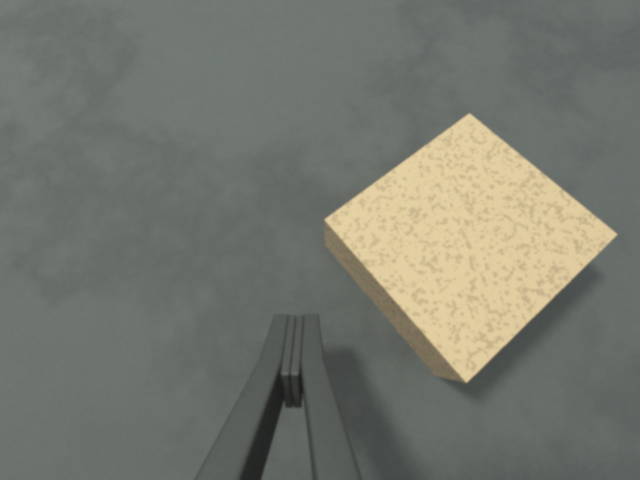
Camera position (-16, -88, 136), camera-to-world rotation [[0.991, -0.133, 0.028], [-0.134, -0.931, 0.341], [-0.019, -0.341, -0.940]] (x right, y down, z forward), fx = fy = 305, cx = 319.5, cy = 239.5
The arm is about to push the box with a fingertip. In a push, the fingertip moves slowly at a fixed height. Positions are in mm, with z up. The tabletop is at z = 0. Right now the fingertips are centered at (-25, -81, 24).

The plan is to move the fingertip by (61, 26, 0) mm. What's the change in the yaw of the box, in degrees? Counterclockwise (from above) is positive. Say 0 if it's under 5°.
0
